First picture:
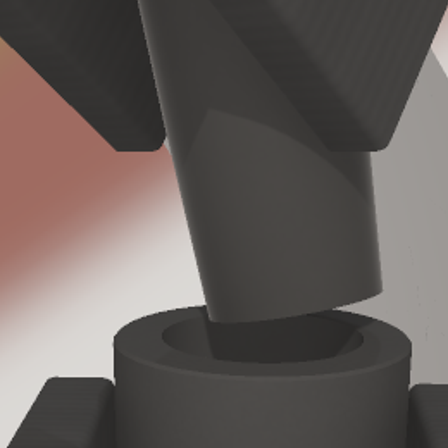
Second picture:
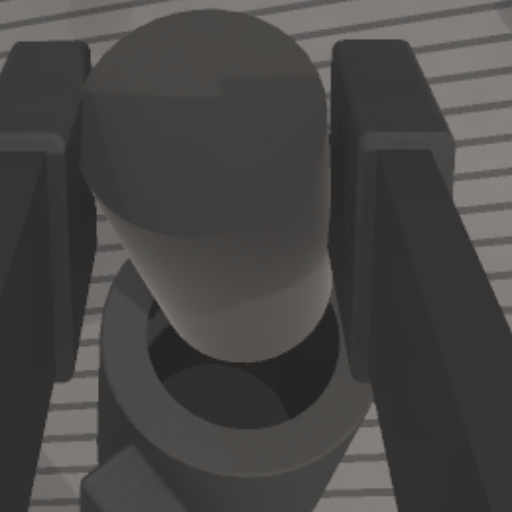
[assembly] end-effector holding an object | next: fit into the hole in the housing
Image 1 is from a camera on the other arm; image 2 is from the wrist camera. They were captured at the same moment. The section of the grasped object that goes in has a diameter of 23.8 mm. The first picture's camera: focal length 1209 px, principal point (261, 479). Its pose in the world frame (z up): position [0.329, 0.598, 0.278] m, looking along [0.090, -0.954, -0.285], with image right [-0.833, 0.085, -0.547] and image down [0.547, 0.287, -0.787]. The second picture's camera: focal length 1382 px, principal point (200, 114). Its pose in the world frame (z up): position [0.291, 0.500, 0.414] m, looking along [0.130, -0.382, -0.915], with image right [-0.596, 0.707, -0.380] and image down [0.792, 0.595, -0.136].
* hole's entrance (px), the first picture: (262, 335)
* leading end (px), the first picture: (295, 303)
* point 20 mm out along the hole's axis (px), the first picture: (265, 165)
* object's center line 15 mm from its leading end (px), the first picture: (275, 180)
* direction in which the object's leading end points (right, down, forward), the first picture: [0.17, 0.95, 0.26]
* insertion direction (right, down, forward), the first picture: [-0.02, 0.93, 0.36]
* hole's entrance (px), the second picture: (243, 334)
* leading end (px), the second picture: (245, 279)
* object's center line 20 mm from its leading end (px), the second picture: (226, 215)
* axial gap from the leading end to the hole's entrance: 0.003 m
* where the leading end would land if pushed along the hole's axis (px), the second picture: (243, 288)
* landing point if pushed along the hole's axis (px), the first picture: (295, 326)
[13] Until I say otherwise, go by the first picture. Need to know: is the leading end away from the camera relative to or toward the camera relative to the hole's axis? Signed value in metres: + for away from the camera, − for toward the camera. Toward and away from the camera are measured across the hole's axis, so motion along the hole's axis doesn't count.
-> 0.005
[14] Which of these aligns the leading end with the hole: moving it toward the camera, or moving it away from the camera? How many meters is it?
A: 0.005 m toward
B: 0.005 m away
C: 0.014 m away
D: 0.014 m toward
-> A
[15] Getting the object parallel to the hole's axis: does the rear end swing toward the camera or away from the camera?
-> toward
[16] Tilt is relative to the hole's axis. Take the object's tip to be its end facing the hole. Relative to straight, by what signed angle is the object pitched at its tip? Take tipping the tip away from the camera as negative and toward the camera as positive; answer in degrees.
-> +6°
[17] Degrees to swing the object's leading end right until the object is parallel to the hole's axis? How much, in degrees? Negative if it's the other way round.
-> -11
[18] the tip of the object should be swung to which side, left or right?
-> left
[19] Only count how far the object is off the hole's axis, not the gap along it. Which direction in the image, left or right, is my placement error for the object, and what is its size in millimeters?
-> Right, 4 mm
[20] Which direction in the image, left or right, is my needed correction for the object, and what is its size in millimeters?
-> Left, 4 mm
